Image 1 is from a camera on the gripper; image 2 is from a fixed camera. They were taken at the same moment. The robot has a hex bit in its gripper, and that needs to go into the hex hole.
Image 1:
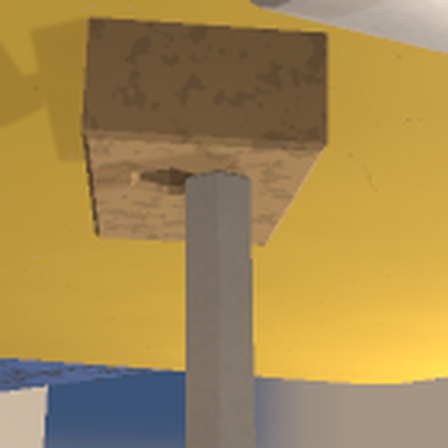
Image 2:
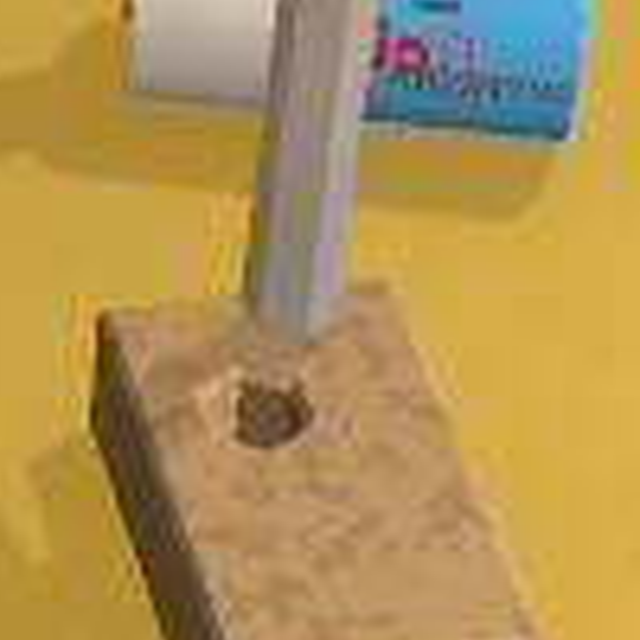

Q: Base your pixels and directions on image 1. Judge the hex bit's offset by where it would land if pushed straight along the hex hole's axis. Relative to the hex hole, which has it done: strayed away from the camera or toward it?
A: toward
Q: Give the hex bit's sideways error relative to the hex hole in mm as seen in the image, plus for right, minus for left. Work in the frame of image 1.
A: +6.8 mm
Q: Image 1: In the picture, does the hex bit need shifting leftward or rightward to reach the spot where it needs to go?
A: It needs shifting leftward.
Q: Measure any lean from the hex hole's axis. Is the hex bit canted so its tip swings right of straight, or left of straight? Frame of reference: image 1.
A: Left
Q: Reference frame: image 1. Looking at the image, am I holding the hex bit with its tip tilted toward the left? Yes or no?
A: Yes
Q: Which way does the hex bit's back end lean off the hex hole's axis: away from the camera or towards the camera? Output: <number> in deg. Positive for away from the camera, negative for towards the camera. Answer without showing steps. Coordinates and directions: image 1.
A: -2
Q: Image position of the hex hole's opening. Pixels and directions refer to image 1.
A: (170,182)
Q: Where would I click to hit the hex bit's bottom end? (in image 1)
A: (218,181)
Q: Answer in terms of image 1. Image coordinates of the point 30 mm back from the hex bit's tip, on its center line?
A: (220,405)
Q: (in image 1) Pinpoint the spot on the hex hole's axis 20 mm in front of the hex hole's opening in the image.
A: (164,317)
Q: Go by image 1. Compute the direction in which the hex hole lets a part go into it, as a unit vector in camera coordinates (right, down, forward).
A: [0.03, -0.97, 0.25]
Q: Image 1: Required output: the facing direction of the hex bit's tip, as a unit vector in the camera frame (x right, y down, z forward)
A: [-0.01, -0.96, 0.28]
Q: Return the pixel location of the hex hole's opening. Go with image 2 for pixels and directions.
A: (254,407)
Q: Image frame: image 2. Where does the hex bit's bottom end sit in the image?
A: (286,309)
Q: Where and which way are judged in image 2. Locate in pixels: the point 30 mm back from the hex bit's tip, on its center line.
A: (316,82)
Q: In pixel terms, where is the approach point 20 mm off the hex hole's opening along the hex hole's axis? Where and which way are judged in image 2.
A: (269,261)
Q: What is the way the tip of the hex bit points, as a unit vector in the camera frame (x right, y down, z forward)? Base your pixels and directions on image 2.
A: [-0.04, 0.83, 0.56]
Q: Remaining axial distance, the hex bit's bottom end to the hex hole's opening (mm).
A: 2.8 mm
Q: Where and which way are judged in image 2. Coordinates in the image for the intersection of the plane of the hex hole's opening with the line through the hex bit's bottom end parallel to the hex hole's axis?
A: (284,329)
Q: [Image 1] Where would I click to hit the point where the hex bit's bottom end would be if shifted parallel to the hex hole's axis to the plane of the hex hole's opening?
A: (218,161)
